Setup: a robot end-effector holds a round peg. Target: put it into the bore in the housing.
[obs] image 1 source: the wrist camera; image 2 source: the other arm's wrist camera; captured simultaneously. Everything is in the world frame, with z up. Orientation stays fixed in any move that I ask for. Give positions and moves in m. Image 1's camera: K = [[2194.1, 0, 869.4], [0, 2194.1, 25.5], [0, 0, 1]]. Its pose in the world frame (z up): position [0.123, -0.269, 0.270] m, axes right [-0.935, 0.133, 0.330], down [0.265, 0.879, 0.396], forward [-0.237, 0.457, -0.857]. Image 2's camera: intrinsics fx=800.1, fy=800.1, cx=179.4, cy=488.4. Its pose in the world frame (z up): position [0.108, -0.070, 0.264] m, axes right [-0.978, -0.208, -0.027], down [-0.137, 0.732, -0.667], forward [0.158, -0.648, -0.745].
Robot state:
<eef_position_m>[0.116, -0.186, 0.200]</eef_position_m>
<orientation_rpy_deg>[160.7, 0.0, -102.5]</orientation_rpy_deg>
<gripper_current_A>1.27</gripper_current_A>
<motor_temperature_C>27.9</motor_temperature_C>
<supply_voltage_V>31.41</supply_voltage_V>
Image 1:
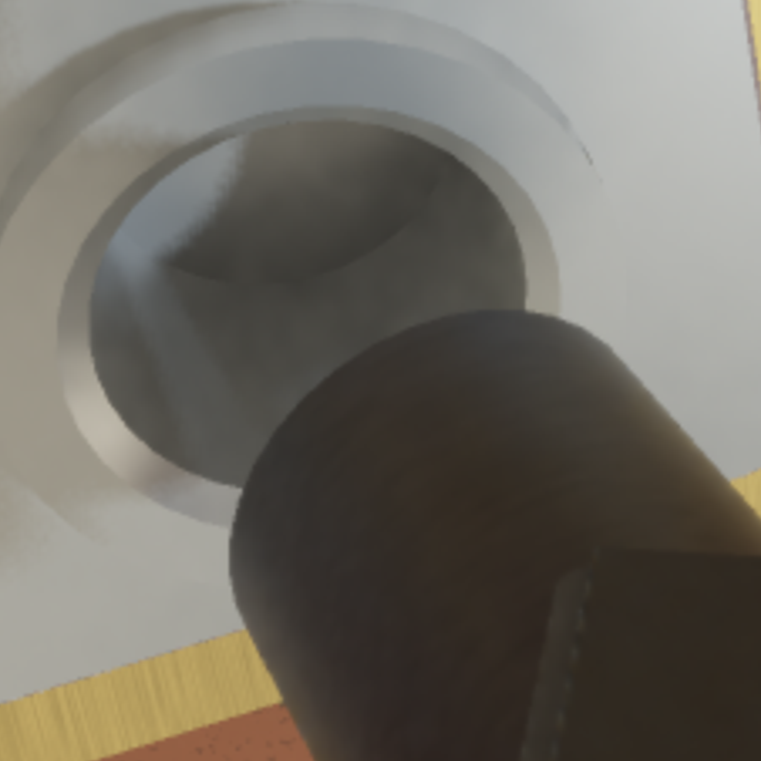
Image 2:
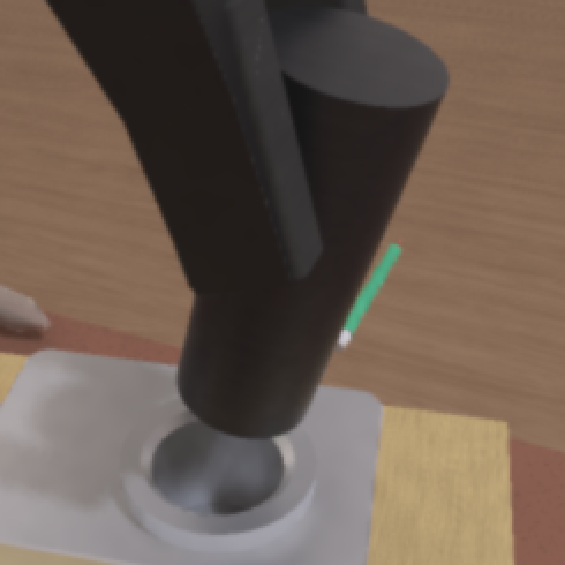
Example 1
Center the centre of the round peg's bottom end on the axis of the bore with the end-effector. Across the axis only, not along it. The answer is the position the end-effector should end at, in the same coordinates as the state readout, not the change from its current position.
[0.121, -0.187, 0.200]
